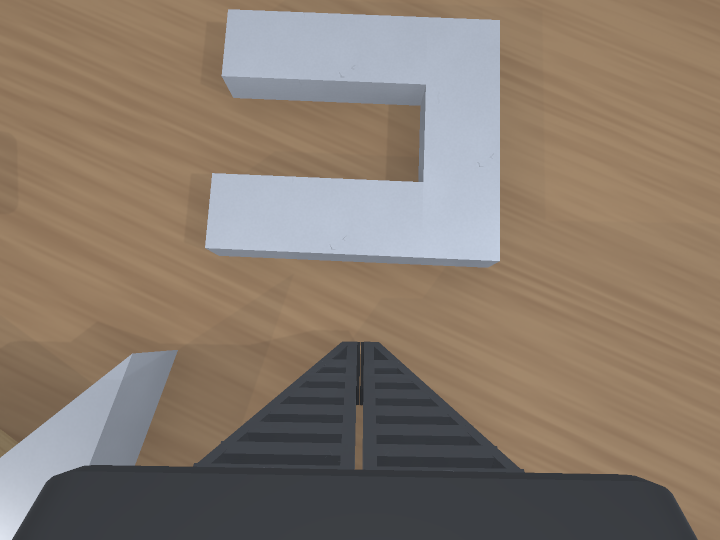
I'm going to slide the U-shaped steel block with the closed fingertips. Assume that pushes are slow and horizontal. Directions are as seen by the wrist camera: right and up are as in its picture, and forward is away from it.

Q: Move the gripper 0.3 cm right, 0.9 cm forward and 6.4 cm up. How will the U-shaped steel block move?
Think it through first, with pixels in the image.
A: The push goes from [360, 350] to [368, 155].
In the image, it goes mostly up.
The center of mass is at [373, 139].
The push's line passes through the center of mass.
Pushing up, through the center of mass, slides it with almost no turn.
Answer: It slides along with almost no turn.

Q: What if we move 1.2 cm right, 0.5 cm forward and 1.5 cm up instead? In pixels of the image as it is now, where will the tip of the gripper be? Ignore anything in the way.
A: [396, 301]
